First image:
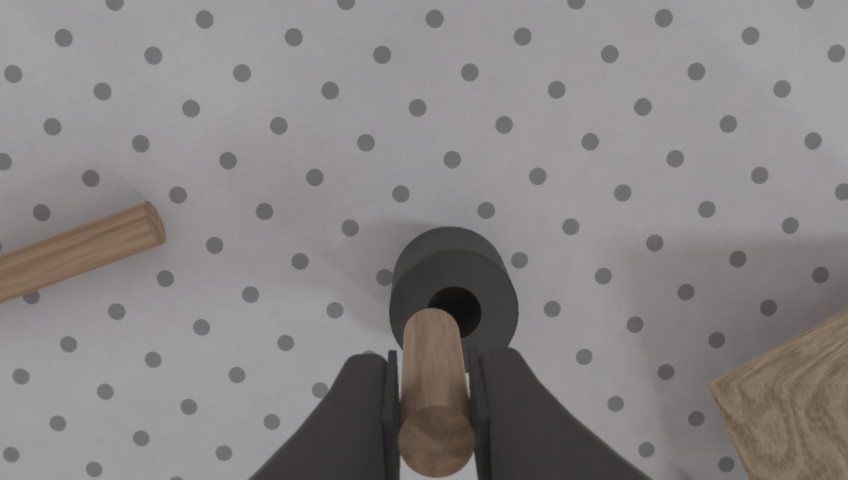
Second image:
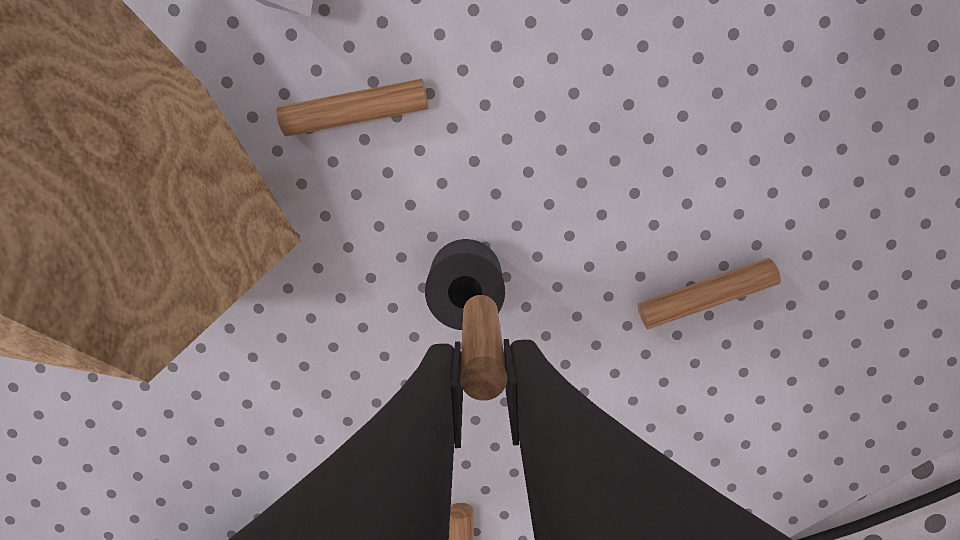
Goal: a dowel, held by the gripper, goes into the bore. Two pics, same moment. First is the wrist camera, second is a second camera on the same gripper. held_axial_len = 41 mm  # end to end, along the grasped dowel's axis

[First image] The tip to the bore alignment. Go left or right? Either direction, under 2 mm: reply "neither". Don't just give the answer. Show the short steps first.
Tip at (431, 335), bore at (453, 313)
Gap along the axis ≈ 15.4 mm
Pushed straight in, it lands at (430, 309)
Its miss has a component of 23.2 px left
Scale that way ≈ 5.96 px/mm
Offset = 23.2 / 5.96 = 3.9 mm
Final answer: Right

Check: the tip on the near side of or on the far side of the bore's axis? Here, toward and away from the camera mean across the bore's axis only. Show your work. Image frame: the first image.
The first image: tip at (431, 335), bore at (453, 313)
The second image: tip at (480, 311), bore at (465, 292)
Let g be the gap along the axis, d the offset away from the first image's camera, and s the offset to the right in the first image
s ≈ -3.9 mm
In the first image it looks 2.8 mm out along the axis: 0.26 g + 0.96 d + 0.04 s = 2.8
In the second image it looks 4.5 mm out along the axis: 0.26 g - 0.96 d + 0.14 s = 4.5
Solving: g = 15.4 mm, d = -1.1 mm
Final answer: Near side

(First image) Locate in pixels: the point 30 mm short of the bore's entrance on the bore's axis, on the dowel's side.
(462, 370)

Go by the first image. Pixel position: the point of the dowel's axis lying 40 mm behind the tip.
(436, 438)

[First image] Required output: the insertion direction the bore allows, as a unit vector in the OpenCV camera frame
[-0.01, -0.18, 0.98]

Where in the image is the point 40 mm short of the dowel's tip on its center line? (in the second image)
(483, 376)

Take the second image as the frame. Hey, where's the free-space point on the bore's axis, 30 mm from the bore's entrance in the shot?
(463, 327)

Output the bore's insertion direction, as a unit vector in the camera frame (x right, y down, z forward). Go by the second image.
[-0.01, -0.22, 0.97]

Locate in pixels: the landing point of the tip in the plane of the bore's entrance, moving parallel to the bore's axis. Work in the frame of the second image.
(479, 295)

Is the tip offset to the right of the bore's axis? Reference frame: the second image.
Yes

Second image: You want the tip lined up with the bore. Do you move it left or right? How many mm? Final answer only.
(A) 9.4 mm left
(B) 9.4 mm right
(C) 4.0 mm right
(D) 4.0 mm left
D
